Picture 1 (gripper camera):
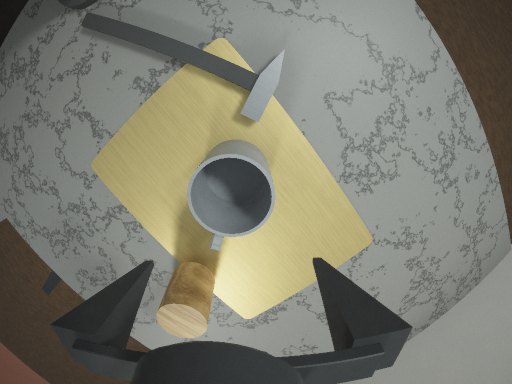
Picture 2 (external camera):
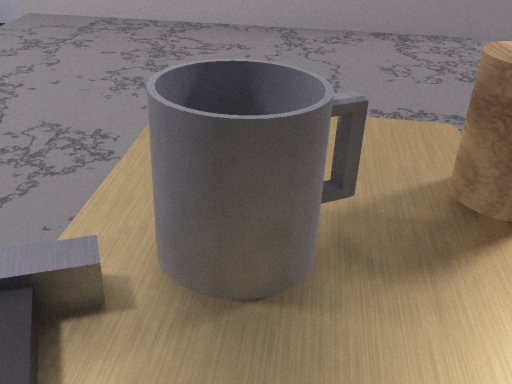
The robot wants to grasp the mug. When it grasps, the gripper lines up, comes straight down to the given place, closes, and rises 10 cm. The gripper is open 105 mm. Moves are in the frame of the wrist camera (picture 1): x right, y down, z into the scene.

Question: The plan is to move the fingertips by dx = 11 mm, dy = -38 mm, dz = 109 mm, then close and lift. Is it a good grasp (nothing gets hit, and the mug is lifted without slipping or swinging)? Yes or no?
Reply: No

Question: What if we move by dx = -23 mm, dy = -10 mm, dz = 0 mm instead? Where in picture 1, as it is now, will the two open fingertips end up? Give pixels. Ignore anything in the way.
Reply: [123, 245] and [277, 244]

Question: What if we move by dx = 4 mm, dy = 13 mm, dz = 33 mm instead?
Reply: [174, 267] and [308, 264]

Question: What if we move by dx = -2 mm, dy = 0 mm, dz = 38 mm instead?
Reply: [168, 250] and [299, 247]

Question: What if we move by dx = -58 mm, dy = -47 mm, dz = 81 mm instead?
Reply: [129, 192] and [233, 188]

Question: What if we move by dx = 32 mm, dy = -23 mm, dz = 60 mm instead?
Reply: [213, 219] and [334, 215]

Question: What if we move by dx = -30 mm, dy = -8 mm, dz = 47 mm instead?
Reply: [142, 237] and [264, 236]

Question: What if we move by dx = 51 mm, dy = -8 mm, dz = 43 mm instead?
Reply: [233, 241] and [360, 234]
